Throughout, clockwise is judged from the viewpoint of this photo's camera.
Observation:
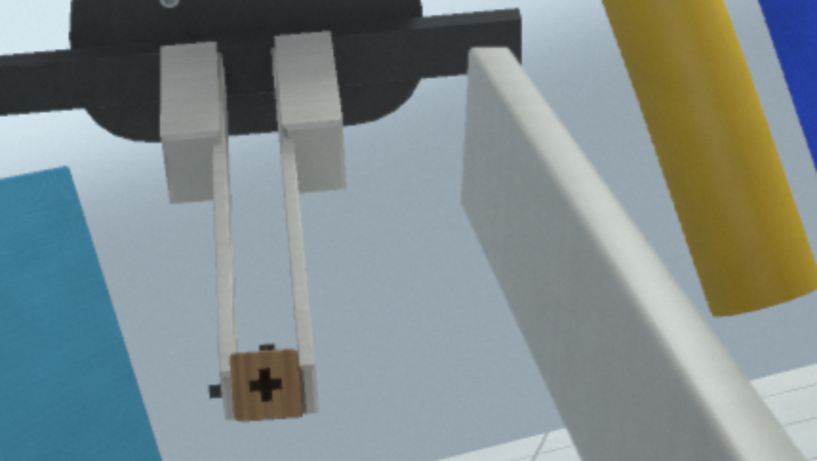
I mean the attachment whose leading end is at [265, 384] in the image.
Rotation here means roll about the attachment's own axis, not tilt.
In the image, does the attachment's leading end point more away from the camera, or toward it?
Toward
